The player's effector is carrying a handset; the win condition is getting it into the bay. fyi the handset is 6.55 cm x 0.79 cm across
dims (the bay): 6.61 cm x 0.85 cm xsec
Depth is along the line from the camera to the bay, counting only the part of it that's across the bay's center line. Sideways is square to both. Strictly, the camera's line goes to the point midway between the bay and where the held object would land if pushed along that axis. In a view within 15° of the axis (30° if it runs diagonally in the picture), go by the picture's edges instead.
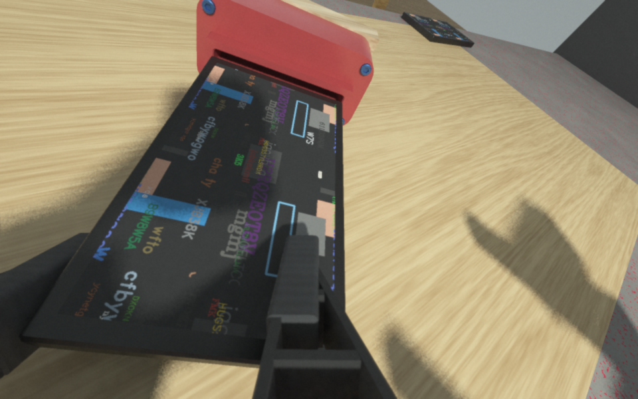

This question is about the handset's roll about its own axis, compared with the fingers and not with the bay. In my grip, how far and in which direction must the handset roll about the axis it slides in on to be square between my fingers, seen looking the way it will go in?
19° counterclockwise
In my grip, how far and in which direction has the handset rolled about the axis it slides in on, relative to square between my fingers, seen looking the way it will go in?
19° clockwise
